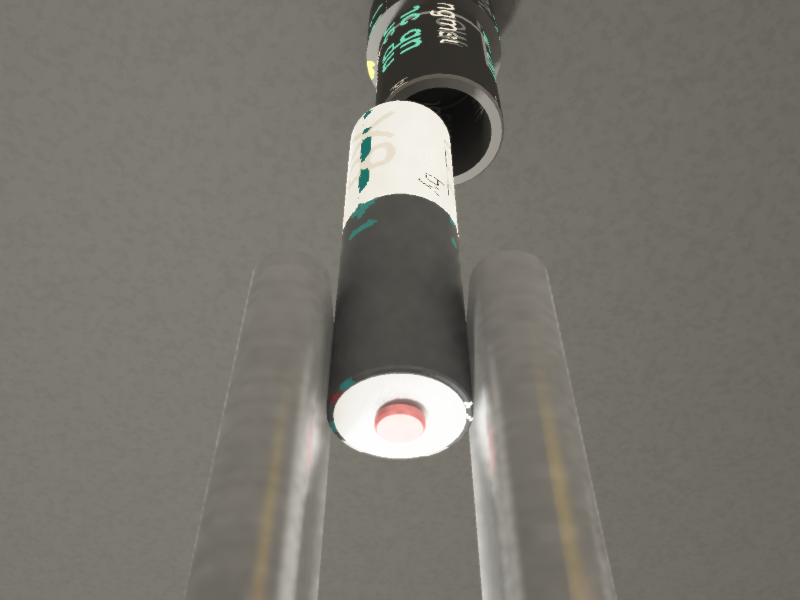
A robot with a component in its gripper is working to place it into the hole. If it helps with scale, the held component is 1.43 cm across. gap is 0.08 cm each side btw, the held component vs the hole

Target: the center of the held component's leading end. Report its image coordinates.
(400, 144)
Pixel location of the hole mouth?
(439, 135)
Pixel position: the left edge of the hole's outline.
(387, 137)
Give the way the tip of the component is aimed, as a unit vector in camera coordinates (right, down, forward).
[0.00, -0.68, 0.74]
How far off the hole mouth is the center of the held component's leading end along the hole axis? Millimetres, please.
7 mm
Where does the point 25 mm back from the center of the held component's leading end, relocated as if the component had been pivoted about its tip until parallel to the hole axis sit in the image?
(400, 254)
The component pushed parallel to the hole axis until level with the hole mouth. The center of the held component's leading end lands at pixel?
(400, 119)
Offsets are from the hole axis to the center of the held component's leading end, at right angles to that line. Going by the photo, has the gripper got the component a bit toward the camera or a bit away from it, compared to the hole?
A bit toward the camera, 3 mm.
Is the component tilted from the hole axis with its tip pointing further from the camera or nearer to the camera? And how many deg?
0°
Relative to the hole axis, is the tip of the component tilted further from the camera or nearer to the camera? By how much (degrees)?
0°
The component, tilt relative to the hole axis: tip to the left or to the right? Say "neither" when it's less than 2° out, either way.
neither
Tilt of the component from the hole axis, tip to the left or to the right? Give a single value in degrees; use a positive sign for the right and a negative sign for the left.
0
